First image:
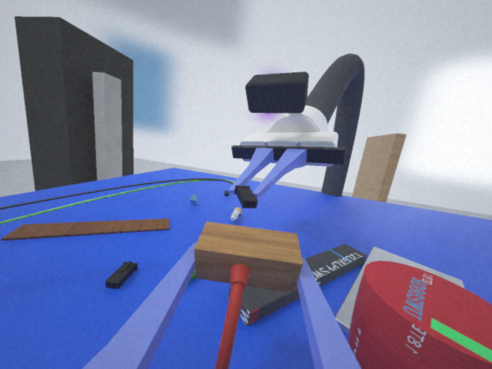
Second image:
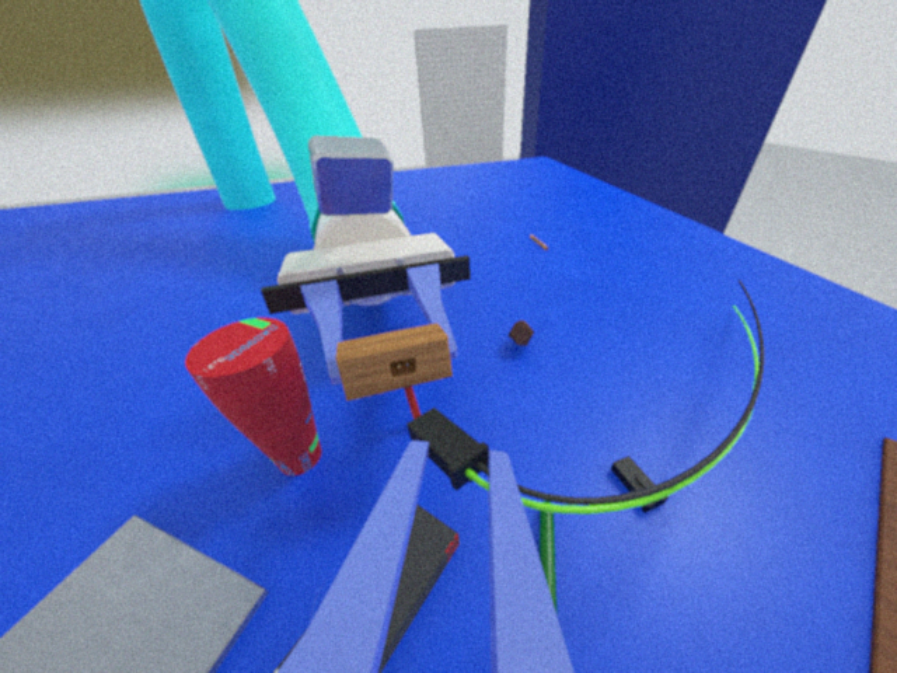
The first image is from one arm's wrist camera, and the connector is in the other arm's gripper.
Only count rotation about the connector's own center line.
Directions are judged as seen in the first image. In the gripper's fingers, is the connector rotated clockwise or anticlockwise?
Clockwise
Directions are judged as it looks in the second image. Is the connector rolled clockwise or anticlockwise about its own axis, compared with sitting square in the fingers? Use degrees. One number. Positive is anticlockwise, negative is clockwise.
16
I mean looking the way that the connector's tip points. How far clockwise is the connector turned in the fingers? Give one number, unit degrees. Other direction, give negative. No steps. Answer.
-16
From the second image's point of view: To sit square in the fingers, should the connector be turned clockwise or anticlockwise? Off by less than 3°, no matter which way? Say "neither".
Clockwise
